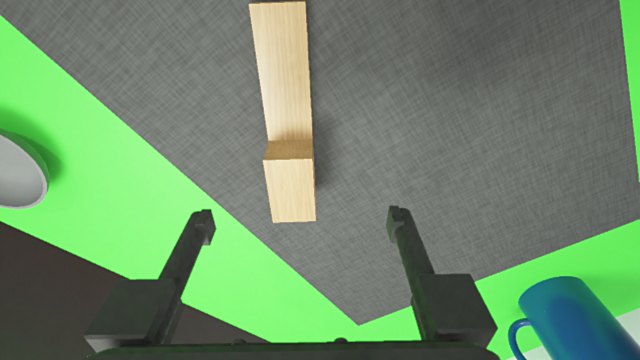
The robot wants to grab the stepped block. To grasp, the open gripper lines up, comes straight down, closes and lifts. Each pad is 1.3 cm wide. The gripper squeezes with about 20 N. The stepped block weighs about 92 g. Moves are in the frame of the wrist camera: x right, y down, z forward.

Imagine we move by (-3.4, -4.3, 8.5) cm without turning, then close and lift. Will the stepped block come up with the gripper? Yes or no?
Yes
